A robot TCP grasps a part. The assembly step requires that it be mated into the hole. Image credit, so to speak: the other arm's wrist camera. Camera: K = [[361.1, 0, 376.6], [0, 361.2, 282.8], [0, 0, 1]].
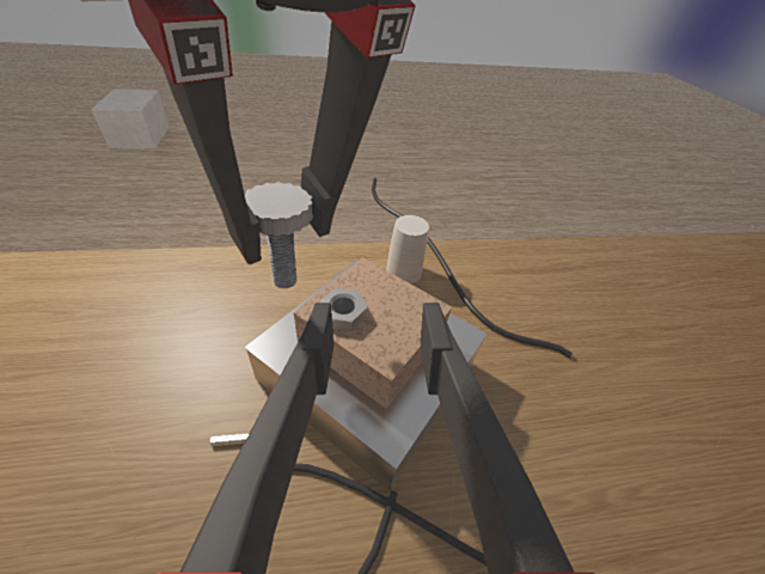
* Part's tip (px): (285,281)
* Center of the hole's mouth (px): (343,303)
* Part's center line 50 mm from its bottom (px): (278,217)
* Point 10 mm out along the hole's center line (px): (343,294)
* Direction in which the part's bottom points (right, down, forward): [-0.10, 0.73, 0.68]
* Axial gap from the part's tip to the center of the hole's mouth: 23.3 mm
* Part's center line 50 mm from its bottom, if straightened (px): (275,218)
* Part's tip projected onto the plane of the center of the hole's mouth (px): (288,304)
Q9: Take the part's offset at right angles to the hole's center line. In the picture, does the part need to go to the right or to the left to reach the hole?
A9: It needs to go to the right.
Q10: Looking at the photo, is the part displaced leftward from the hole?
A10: Yes
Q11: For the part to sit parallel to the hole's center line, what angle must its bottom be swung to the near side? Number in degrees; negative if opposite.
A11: -1
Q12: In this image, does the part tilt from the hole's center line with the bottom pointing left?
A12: Yes
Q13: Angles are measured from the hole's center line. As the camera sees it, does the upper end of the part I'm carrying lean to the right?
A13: Yes
